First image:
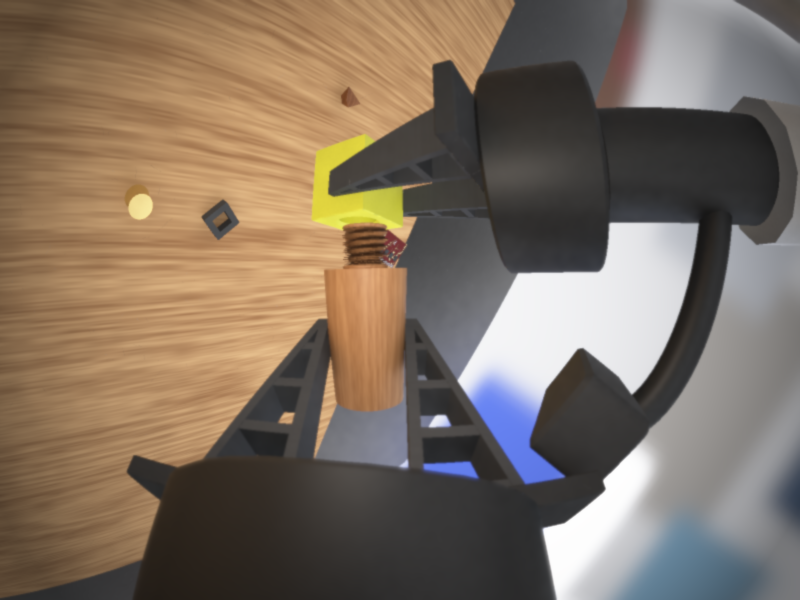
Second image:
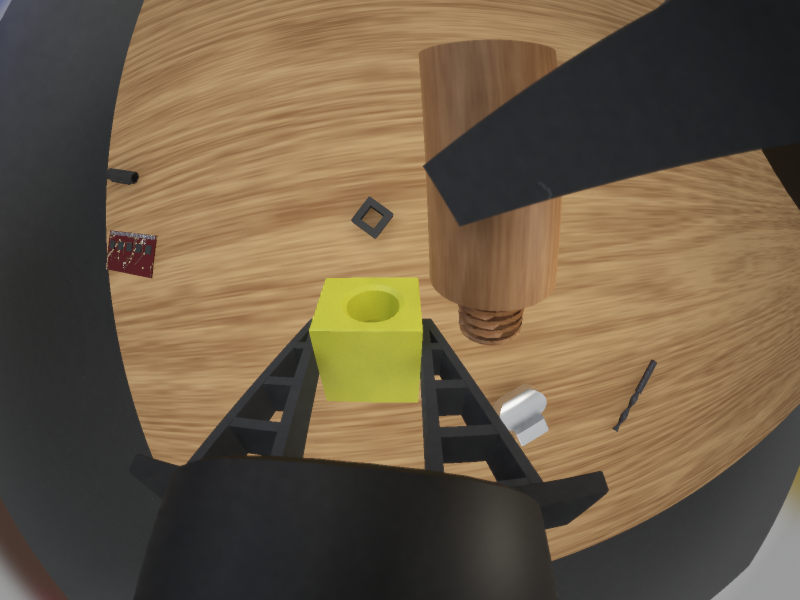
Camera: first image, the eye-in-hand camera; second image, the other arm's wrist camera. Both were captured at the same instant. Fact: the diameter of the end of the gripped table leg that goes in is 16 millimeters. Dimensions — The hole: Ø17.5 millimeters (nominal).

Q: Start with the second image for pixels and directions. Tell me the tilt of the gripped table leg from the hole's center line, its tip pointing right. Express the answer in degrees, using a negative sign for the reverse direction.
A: 7
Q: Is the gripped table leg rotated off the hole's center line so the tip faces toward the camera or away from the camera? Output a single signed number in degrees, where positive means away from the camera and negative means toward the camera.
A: -2
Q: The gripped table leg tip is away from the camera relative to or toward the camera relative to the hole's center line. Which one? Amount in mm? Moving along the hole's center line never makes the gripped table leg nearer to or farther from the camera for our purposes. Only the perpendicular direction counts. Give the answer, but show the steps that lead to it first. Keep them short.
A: The second image: tip at [490, 325], hole at [372, 302]
The first image: tip at [364, 225], hole at [357, 222]
Let g be the gap along the axis, d the offset away from the second image's camera, and s the offset to the right in the second image
s ≈ 33.2 mm
In the second image it looks -7.6 mm out along the axis: 0.8 g + 0.59 d - 0.12 s = -7.6
In the first image it looks 2.4 mm across the axis (right is positive): -0.86 d - 0.52 s = 2.4
Solving: g = 12.3 mm, d = -22.9 mm
Final answer: toward, 22.9 mm
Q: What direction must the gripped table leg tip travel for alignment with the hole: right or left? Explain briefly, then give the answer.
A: Tip at [490, 325], hole at [372, 302]
Gap along the axis ≈ 12.2 mm
Pushed straight in, it lands at [482, 359]
Its miss has a component of 112.9 px right
Scale that way ≈ 3.4 px/mm
Offset = 112.9 / 3.4 = 33.2 mm
Final answer: left
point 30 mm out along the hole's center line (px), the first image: [357, 286]
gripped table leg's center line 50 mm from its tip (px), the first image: [368, 369]
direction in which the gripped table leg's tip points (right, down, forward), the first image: [-0.02, -1.00, -0.09]
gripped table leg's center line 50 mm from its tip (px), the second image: [491, 106]
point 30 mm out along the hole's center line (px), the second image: [368, 215]
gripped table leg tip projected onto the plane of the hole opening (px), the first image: [365, 192]
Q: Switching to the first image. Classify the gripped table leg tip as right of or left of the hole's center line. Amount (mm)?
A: right, 2.8 mm
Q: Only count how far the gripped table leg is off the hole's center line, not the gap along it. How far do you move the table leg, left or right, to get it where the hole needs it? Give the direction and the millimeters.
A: 2.8 mm left
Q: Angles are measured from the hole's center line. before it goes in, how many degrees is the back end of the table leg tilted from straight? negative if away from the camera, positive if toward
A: -7°
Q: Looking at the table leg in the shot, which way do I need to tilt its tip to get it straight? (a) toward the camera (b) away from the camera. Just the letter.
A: b
